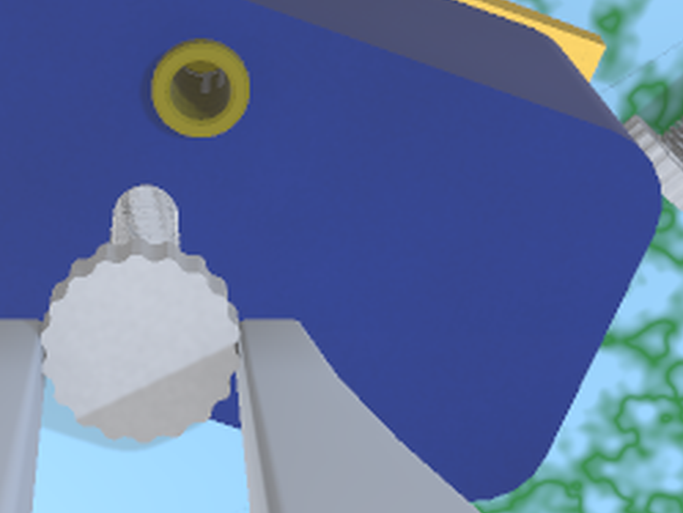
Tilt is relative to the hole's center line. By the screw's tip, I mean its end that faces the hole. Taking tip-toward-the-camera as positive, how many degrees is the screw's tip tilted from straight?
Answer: -3 degrees
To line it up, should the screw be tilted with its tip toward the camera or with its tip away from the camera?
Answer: Tilt it 3° with its tip toward the camera.
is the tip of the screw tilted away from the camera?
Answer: yes
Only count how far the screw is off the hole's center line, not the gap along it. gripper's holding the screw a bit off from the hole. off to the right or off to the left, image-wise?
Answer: to the left
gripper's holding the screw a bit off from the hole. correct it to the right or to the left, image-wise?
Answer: to the right
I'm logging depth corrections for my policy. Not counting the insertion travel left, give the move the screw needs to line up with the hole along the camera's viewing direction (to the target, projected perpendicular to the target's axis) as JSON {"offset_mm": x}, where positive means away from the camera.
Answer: {"offset_mm": -3.7}
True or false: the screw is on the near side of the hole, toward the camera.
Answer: False
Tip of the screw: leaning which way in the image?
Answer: Left
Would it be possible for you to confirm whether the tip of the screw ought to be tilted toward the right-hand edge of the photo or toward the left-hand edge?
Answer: It ought to be tilted toward the right-hand edge.
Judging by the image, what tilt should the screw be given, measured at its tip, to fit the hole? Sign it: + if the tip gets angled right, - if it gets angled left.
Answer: 2°
